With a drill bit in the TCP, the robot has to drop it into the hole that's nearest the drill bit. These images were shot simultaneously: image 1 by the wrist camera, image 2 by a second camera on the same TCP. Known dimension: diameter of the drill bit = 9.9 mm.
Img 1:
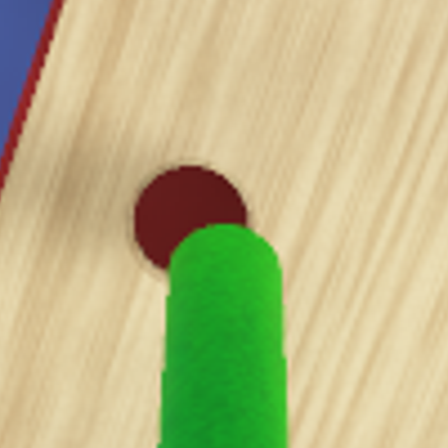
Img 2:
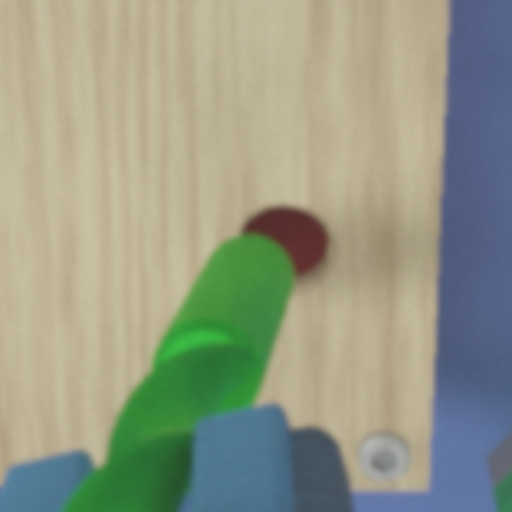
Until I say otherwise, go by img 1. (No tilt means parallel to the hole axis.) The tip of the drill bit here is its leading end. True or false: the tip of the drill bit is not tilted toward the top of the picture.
False

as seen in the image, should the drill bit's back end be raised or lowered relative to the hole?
it should be raised.

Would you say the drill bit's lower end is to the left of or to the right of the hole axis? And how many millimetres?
3.1 mm right

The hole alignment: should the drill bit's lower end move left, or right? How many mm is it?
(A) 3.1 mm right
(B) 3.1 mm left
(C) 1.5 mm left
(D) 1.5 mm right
B

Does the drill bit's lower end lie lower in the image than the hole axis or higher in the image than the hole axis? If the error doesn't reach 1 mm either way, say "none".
lower

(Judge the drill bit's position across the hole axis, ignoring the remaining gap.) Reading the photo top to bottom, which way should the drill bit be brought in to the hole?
Toward the top

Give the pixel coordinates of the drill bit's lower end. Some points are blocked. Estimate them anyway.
(225, 271)

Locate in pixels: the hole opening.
(190, 224)

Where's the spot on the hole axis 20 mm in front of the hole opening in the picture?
(189, 259)

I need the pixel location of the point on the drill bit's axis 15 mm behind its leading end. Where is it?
(224, 352)

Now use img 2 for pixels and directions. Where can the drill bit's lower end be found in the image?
(249, 277)

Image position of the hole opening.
(283, 250)

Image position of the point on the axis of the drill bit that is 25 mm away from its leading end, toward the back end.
(224, 333)

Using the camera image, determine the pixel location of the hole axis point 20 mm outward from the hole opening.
(285, 339)

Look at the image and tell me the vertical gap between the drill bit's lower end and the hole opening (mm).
9.4

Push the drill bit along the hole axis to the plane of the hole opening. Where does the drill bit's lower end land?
(250, 238)

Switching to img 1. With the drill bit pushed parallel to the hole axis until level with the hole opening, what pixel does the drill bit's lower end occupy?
(223, 254)

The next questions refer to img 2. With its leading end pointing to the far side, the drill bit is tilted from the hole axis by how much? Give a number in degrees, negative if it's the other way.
16

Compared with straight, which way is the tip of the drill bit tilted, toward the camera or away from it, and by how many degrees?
Away from the camera, 16°

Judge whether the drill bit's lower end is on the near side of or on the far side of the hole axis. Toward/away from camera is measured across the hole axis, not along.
near side

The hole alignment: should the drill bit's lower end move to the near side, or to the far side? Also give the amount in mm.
1.5 mm to the far side

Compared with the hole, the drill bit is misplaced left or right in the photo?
Left

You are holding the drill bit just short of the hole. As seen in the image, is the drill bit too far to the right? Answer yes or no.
No

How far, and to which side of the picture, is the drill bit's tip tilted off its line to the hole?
5° to the right

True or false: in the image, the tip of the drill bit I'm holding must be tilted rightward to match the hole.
False
